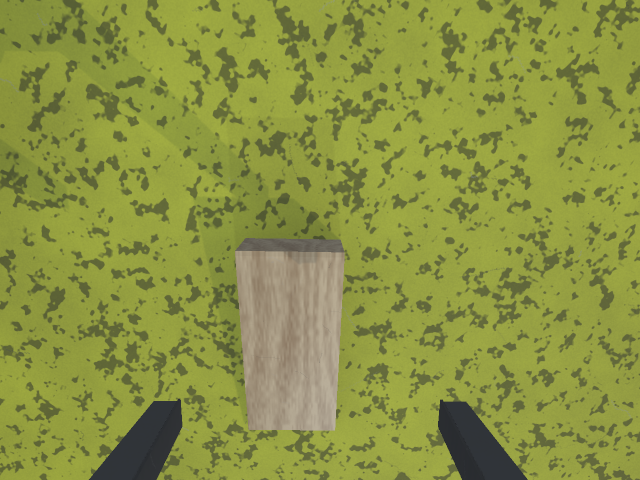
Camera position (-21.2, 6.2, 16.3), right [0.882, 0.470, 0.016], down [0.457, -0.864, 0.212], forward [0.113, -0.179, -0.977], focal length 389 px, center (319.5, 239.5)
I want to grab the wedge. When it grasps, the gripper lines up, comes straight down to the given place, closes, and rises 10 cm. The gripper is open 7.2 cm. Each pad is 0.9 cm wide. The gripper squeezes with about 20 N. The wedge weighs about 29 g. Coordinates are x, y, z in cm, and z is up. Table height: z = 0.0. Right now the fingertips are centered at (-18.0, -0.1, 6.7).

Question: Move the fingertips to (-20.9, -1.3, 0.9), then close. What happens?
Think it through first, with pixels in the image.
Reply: Open fingertips: (152, 318) and (322, 319)
Their height above the table: 0.9 cm
Way in: a finger hits the wedge at (324, 317).
Answer: A finger hits the wedge on the way in.
